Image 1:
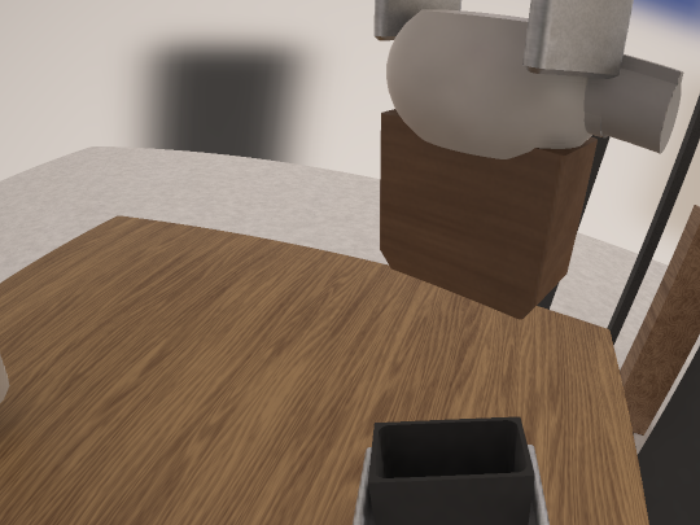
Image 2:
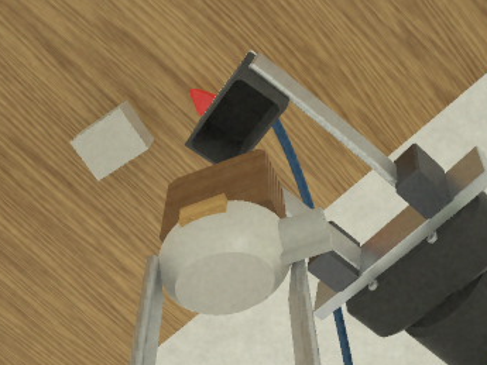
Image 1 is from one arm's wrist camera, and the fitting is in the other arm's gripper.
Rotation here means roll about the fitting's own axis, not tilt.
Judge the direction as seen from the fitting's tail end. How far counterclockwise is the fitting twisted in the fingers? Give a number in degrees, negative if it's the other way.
23

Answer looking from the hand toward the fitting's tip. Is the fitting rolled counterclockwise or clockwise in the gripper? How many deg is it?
23° counterclockwise

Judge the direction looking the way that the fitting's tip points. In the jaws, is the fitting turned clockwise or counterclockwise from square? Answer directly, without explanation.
Counterclockwise

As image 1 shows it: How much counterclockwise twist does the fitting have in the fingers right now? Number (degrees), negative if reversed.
23
